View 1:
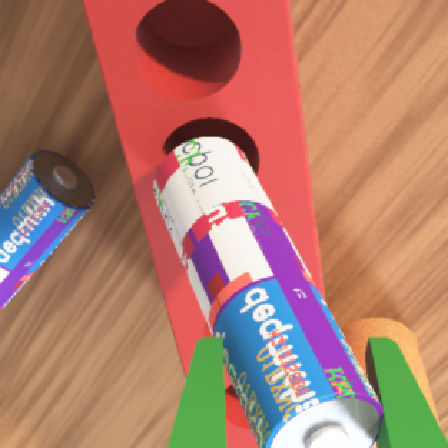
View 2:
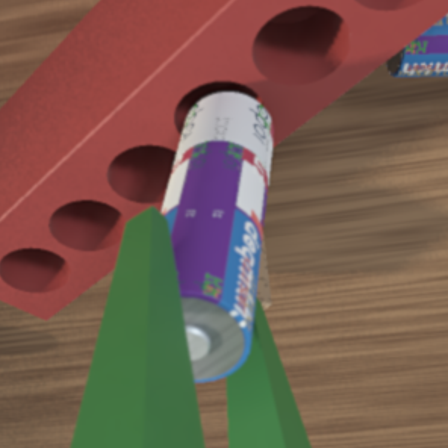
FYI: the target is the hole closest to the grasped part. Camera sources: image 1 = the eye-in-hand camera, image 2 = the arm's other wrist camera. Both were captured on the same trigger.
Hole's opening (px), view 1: (209, 162)
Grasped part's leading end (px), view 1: (200, 179)
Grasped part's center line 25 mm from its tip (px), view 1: (241, 263)
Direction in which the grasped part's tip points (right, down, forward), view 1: [-0.26, -0.71, 0.66]
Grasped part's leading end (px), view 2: (228, 132)
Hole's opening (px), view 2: (218, 116)
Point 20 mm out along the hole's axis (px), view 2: (225, 186)
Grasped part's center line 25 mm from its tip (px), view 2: (216, 197)
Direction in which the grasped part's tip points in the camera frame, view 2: [0.20, -0.62, 0.76]
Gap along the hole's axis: 4.2 mm
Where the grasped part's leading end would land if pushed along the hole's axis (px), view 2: (227, 118)
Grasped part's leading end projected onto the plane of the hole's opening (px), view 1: (201, 166)
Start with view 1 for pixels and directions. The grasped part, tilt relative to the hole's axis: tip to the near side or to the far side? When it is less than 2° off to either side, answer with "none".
none
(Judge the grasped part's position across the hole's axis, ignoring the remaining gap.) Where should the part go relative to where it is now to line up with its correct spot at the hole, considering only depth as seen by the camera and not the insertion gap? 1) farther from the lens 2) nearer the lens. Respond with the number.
2
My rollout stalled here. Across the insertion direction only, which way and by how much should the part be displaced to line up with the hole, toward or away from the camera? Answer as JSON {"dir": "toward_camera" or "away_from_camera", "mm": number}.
{"dir": "toward_camera", "mm": 1.1}
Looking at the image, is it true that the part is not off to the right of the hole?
Yes
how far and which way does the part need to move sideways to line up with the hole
1.6 mm right
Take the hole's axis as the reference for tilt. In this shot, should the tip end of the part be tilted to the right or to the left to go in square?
It should be tilted to the right.
